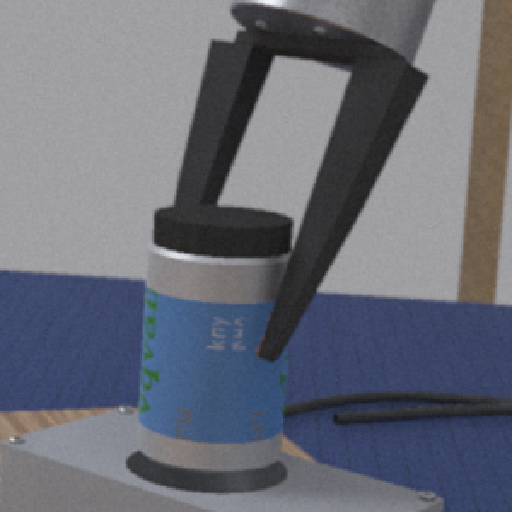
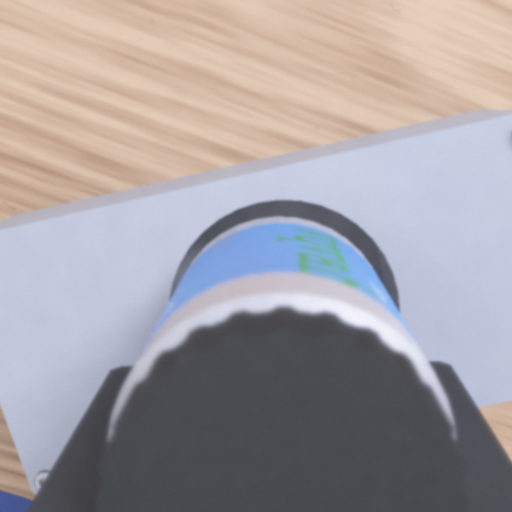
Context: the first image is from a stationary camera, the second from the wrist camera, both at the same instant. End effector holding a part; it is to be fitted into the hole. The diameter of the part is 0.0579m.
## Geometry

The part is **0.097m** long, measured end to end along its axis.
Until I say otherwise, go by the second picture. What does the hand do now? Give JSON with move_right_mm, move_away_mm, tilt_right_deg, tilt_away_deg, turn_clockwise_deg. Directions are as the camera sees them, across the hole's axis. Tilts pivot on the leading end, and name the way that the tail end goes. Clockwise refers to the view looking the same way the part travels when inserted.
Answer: {"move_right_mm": 1.2, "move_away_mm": 0.6, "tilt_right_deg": 0, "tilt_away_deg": 0, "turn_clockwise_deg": 0}
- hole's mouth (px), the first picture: (206, 466)
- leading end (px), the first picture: (208, 452)
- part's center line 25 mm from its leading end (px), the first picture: (212, 392)
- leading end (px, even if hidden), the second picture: (280, 320)
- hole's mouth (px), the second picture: (284, 316)
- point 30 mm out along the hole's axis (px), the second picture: (285, 350)
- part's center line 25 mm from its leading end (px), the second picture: (280, 349)
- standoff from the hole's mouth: 6.3 mm
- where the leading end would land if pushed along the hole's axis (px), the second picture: (280, 314)
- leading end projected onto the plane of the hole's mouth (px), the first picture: (207, 467)
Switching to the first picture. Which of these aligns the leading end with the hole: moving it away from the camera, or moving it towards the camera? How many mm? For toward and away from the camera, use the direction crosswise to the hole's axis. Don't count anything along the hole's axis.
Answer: 1.3 mm away
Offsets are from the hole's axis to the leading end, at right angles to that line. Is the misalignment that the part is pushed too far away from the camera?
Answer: No
